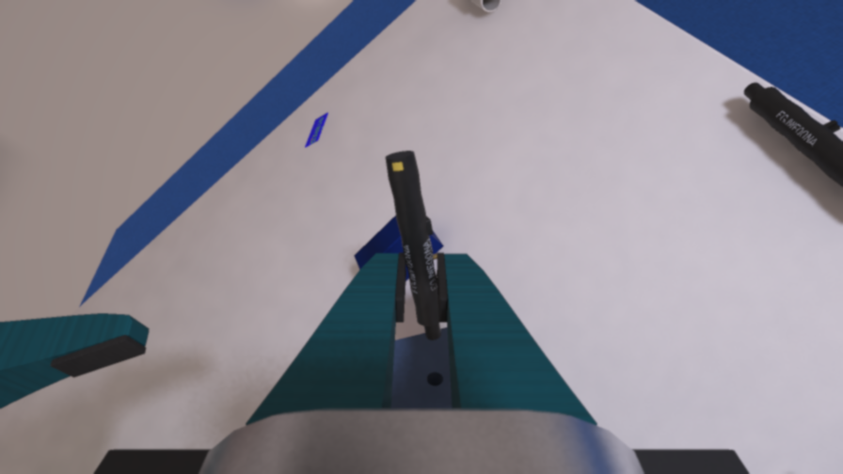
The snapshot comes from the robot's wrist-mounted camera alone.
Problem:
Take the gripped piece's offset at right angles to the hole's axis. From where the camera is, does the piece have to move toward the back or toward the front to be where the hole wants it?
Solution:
front
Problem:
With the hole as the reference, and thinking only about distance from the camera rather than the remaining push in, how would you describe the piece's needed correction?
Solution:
Closer to the camera
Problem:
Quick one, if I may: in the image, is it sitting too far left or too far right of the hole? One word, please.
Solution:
left
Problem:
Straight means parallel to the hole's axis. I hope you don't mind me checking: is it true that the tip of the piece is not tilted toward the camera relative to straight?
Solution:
No
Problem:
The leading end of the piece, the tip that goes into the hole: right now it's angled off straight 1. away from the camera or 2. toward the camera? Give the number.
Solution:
2
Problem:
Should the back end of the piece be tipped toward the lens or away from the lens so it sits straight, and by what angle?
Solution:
Toward the lens, 12°
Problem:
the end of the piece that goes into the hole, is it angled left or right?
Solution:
right
